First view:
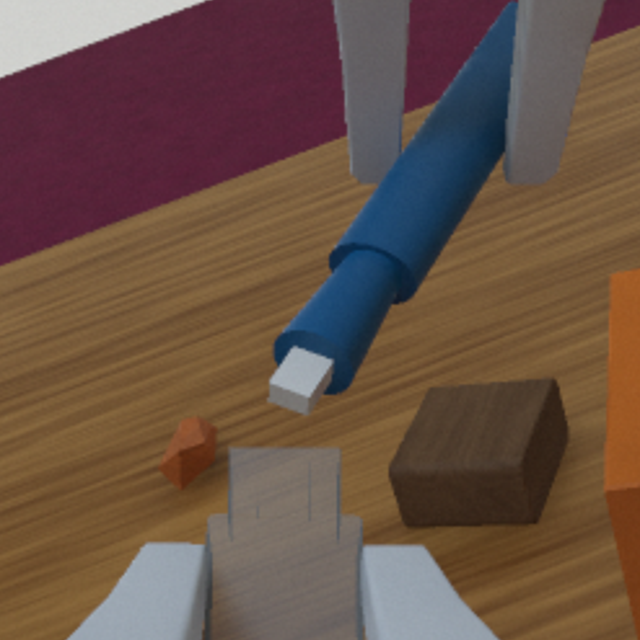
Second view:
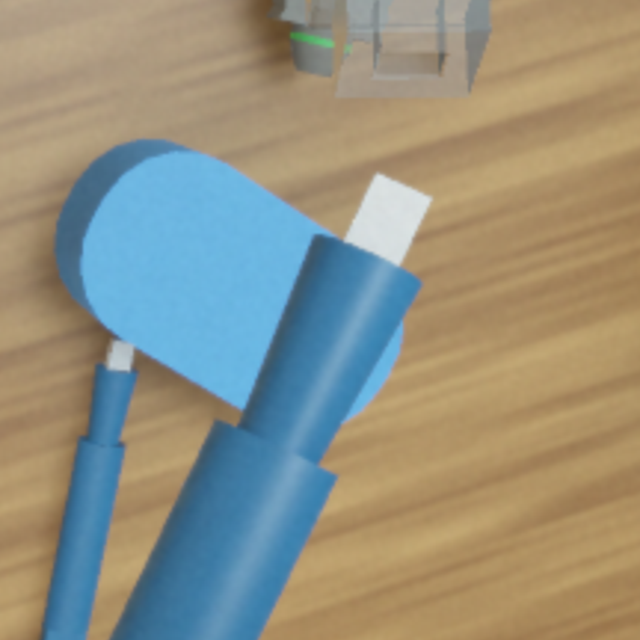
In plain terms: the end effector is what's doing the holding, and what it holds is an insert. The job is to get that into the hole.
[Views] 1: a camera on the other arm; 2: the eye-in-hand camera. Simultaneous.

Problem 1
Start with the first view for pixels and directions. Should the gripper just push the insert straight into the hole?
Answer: No. Tilt the insert's back end 25 degrees left and 21 degrees closer to the camera, pivoting on its tip. Move the insert 0.0026 m closer to the camera. Then guide it straight in.
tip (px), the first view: [288, 399]
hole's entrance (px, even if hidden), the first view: [284, 465]
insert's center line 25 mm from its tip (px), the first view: [403, 227]
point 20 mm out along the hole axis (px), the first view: [285, 245]
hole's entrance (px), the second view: [410, 66]
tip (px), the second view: [402, 188]
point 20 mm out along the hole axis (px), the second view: [422, 367]
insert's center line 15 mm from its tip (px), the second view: [295, 408]
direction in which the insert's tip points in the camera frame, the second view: [0.43, -0.90, -0.10]
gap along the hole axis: 0.0069 m
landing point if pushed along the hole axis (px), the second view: [398, 89]
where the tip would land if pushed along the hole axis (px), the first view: [288, 477]
